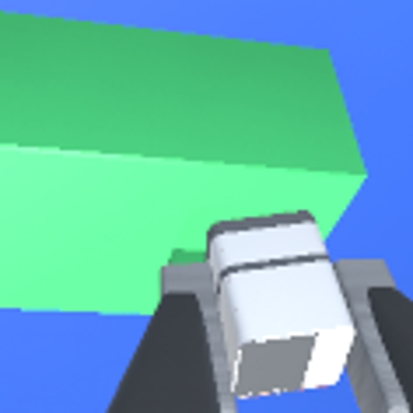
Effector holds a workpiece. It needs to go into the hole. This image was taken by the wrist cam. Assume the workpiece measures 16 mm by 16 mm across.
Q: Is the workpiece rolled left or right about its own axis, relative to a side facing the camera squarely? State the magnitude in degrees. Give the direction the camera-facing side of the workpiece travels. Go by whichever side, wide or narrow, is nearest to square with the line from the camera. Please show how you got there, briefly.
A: Across its leading end, its midline runs from [204, 255] to [307, 241]
Square to the camera, that would run from [205, 263] to [307, 232]
So it's rolled about 16° right
=> 16 degrees right
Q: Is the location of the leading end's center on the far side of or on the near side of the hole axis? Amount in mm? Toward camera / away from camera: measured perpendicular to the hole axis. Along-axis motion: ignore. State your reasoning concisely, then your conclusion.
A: Leading end at [256, 248], hole at [230, 243]
Gap along the axis ≈ 12.7 mm
Pushed straight in, it lands at [243, 184]
Its miss has a component of 54.4 px to the near side
Scale that way ≈ 3.58 px/mm
Offset = 54.4 / 3.58 = 15.2 mm
=> 15.2 mm to the near side
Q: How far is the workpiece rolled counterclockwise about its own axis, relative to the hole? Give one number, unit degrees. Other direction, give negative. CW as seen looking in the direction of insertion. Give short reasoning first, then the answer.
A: Across its leading end, its midline runs from [204, 255] to [307, 241]
Matched to the hole, that would run from [206, 247] to [304, 248]
So it's rolled about 13° counterclockwise
=> 13
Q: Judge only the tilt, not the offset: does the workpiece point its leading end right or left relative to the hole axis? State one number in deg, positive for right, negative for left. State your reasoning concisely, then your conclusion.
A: Leading end at [256, 248]
20 mm back along its center line: [290, 360]
If it were straight, that would be at [279, 363]
The difference has a component of 11.0 px right
At about 7.25 px/mm, that's 11.0 / 7.25 = 1.5 mm
Its tail end leans asin(1.5 / 20) = 4° that way, so its leading end points left
=> -4
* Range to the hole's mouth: 15.6 cm
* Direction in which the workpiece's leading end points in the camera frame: [-0.15, -0.80, 0.58]
